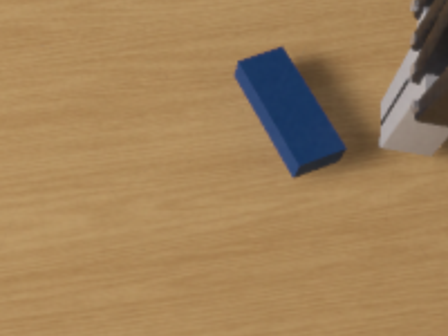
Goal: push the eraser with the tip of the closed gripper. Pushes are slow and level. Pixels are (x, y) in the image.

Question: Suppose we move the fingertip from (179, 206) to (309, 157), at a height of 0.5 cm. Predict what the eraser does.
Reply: It slides, and turns counterclockwise by about 35° (seen from above).
